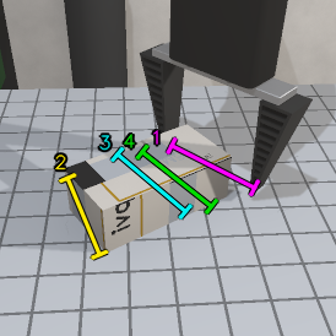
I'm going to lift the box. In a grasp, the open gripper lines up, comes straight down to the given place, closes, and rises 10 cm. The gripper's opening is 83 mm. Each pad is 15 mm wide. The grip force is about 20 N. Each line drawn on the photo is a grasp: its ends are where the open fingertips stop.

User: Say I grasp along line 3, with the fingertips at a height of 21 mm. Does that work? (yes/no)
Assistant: yes
